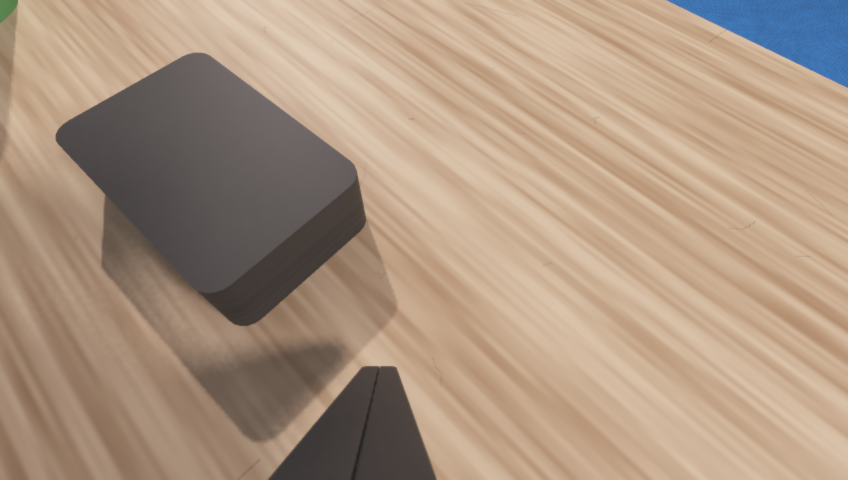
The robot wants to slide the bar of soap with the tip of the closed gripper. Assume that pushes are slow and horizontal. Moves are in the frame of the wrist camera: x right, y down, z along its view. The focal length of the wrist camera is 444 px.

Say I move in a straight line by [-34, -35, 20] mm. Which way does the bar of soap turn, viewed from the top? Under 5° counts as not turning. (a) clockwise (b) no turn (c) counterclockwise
b

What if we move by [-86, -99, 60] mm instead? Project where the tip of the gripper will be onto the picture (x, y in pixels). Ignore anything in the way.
[165, 59]
